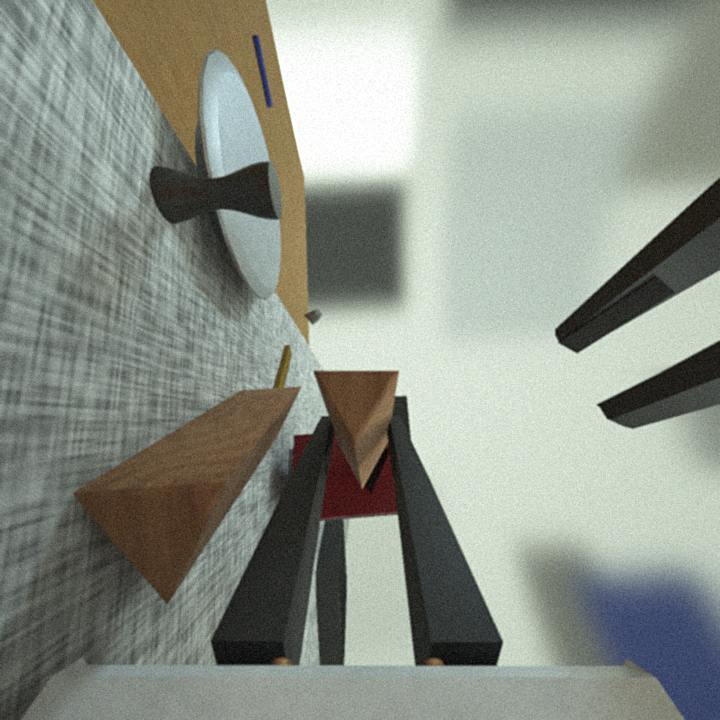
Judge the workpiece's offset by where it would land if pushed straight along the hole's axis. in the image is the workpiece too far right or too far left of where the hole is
too far left
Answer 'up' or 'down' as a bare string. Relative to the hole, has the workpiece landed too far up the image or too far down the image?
up
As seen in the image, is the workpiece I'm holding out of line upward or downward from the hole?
upward
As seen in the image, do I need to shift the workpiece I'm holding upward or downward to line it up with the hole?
downward
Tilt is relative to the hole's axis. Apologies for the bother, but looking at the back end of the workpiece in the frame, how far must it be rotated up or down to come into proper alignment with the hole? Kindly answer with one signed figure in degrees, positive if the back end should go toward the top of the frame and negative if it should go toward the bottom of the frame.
-3°
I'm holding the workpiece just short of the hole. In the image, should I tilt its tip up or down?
Up
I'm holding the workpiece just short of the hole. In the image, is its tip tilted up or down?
Down
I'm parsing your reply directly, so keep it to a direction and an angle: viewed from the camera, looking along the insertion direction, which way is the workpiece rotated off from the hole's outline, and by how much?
clockwise 4°
